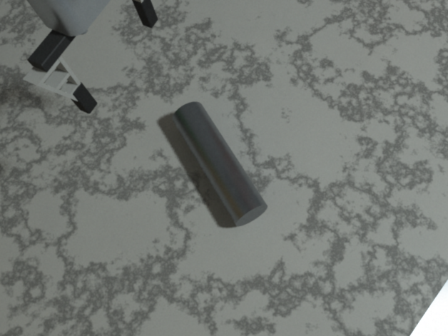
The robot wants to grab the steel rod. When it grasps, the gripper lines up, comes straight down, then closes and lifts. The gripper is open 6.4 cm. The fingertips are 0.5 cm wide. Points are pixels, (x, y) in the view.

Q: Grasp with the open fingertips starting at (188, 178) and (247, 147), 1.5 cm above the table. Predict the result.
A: It's held firmly, and lifts cleanly.
